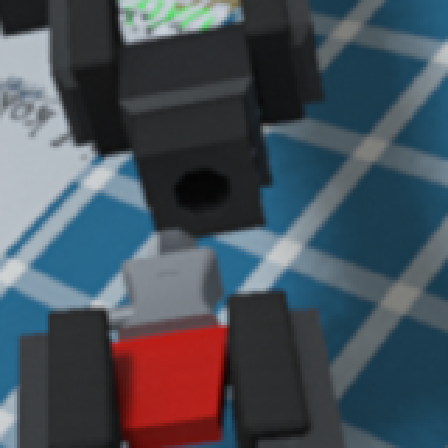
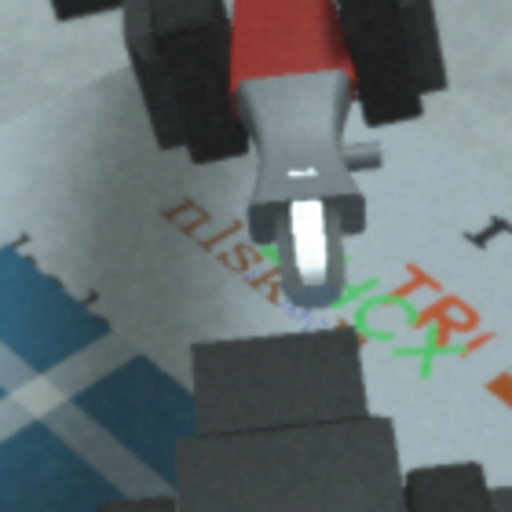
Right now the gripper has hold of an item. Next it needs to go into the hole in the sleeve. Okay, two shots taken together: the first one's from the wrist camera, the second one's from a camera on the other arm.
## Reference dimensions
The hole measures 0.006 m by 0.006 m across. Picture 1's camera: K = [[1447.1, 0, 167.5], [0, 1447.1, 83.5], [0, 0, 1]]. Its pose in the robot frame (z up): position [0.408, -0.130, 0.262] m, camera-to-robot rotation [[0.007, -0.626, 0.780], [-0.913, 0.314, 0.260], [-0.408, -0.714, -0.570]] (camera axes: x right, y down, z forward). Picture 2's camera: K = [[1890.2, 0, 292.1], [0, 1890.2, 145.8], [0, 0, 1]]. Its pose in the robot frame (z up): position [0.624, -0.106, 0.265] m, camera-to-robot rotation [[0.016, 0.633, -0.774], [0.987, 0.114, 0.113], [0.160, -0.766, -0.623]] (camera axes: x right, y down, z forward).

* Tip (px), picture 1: (173, 245)
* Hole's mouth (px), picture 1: (202, 192)
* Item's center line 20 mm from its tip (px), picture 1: (172, 350)
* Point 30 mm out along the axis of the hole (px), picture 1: (220, 381)
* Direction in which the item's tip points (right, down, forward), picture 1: [0.01, -0.38, 0.92]
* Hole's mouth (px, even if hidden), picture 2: (278, 384)
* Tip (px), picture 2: (315, 297)
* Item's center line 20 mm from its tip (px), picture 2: (293, 95)
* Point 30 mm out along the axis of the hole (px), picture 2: (248, 107)
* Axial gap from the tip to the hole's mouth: 8.2 mm
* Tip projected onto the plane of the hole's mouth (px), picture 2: (326, 380)
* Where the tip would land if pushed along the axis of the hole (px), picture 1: (170, 200)

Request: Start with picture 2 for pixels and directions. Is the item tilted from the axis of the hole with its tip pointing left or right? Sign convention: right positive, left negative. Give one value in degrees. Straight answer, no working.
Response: -1

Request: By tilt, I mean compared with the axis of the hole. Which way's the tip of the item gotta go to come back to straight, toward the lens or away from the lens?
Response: Toward

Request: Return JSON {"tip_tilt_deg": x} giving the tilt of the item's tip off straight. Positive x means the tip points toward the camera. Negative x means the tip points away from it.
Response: {"tip_tilt_deg": -9}

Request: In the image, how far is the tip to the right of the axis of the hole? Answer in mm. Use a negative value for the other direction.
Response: 3.6
